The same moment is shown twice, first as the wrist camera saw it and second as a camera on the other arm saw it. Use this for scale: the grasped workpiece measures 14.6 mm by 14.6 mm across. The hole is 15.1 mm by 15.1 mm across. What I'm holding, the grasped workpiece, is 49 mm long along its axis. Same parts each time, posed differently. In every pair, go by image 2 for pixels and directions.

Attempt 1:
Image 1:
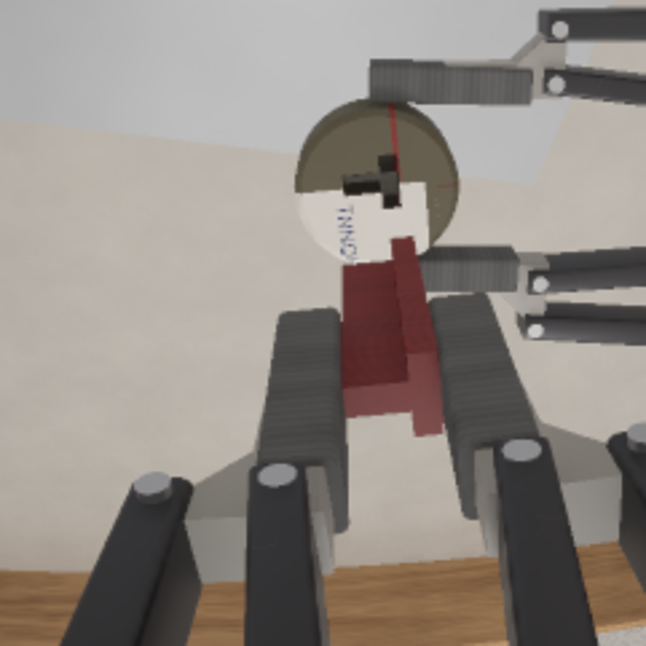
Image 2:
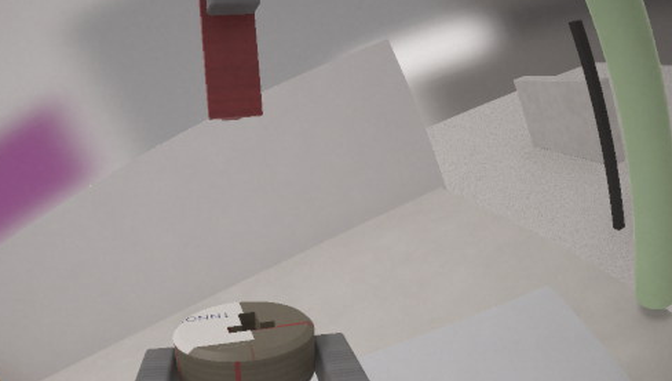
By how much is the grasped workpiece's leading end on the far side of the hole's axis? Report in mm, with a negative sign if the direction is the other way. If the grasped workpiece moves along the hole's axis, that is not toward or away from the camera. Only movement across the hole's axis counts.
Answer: 0
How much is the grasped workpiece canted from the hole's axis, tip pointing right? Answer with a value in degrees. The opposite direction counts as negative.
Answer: 0.0
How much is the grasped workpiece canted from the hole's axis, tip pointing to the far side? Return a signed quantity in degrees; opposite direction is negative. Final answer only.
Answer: 0.0
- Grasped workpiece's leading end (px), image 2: [233, 118]
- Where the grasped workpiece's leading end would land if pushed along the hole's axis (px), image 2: [249, 321]

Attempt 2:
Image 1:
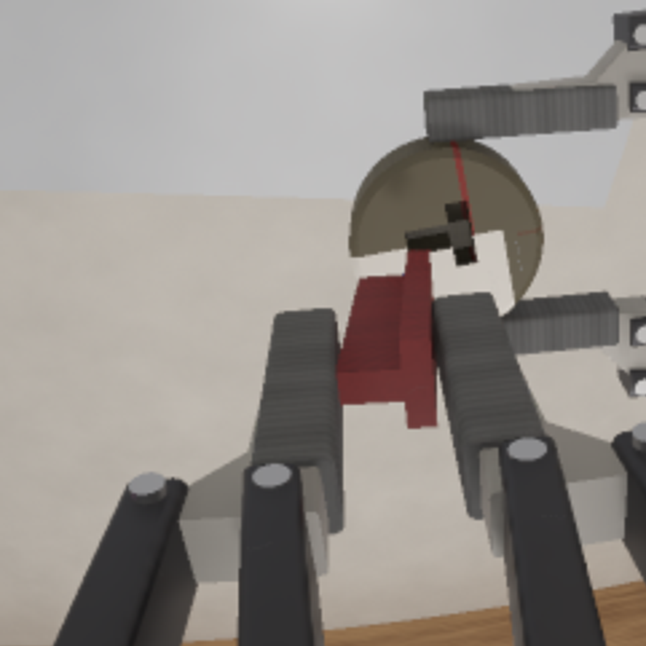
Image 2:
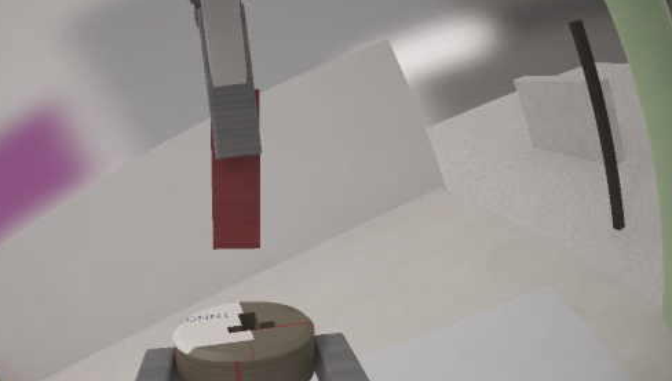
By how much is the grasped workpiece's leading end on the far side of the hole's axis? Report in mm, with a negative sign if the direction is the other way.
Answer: 10
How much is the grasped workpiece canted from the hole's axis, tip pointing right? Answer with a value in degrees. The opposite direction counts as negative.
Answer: -3.9
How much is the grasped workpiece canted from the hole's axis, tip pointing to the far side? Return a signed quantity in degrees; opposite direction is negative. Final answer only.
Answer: -2.9
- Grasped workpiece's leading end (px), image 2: [236, 245]
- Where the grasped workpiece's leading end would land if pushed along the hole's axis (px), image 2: [241, 310]

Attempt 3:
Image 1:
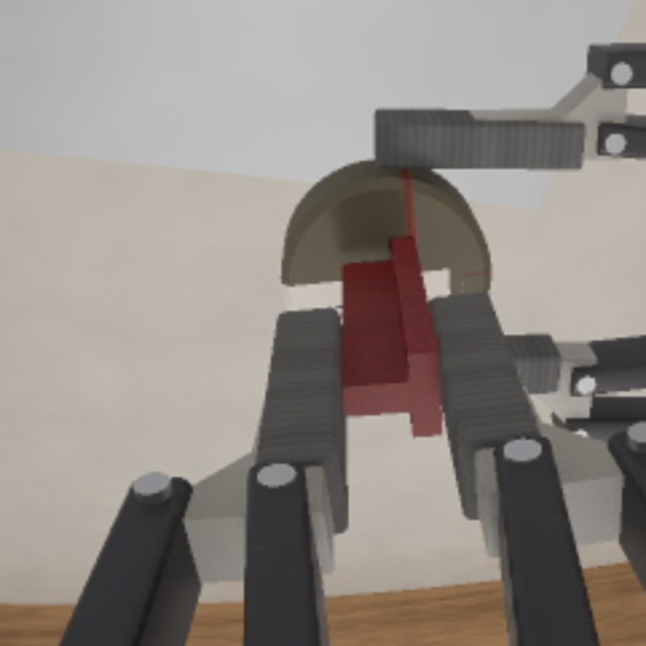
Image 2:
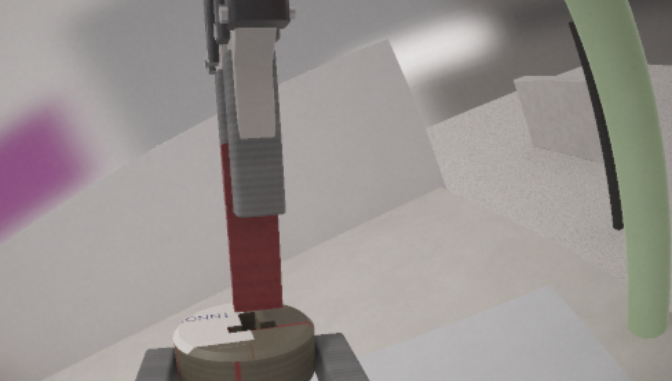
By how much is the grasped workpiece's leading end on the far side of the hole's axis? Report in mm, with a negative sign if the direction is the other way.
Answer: 0
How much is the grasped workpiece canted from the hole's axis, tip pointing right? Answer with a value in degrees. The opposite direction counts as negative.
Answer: -0.4
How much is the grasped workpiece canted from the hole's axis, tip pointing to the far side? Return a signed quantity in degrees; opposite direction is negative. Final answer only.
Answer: -1.4
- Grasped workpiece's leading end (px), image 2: [255, 302]
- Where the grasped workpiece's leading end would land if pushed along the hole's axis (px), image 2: [256, 319]

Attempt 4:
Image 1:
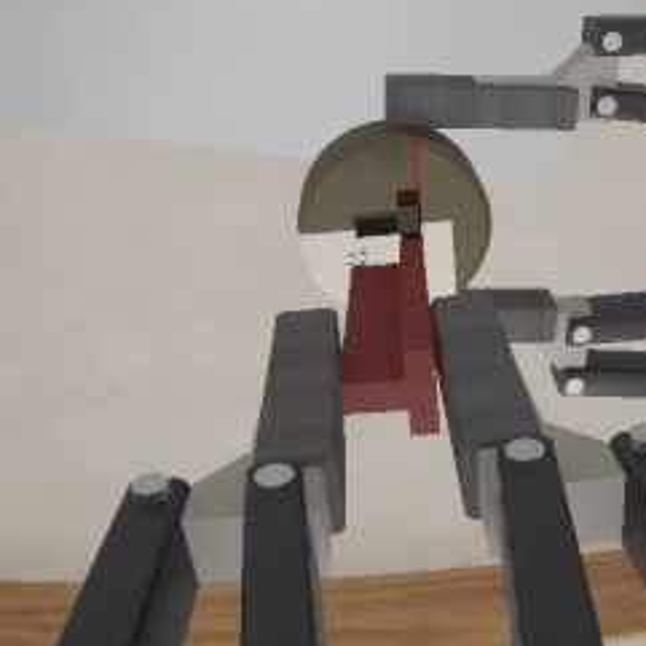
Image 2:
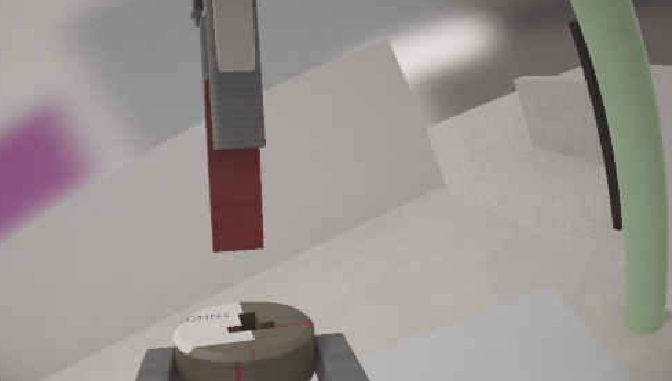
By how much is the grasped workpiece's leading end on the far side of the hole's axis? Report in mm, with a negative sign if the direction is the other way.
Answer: 1
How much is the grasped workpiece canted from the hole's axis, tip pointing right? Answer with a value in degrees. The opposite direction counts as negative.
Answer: -1.8
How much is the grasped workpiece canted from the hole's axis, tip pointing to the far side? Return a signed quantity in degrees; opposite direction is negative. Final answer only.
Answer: -3.0
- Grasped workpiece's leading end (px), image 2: [235, 246]
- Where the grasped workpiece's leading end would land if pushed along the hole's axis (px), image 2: [242, 320]

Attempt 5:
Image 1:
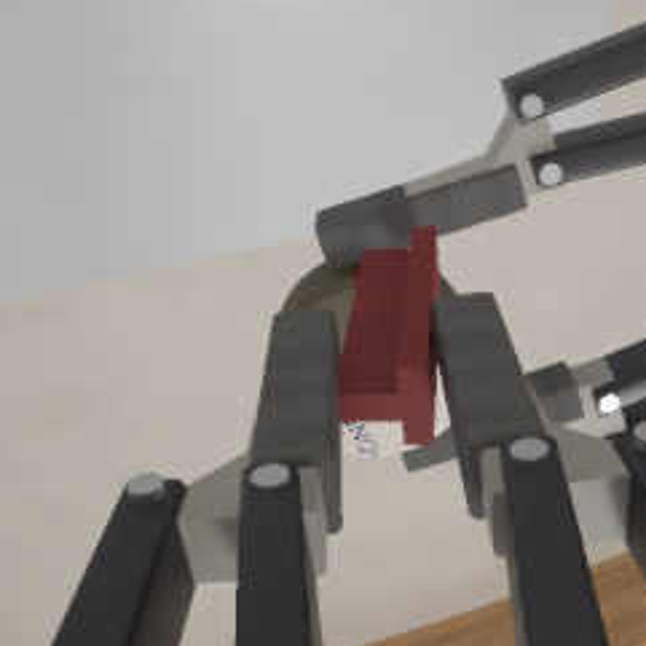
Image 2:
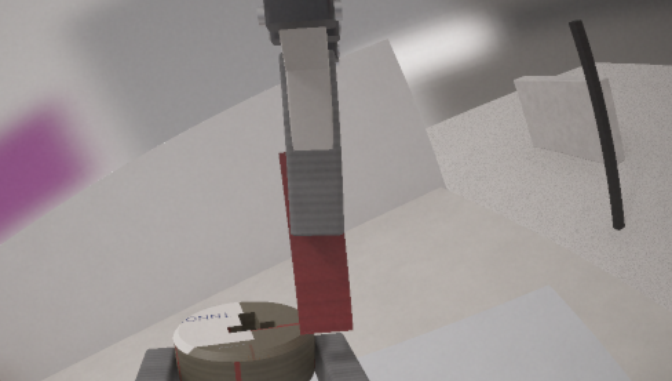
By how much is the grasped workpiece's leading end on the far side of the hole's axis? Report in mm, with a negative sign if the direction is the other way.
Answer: -13
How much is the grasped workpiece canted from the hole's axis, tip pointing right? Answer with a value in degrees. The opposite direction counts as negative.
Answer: 3.8
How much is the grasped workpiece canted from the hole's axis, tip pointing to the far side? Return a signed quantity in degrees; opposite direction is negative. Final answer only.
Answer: -7.8
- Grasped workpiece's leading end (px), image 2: [327, 325]
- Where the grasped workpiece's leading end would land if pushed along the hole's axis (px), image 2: [327, 334]
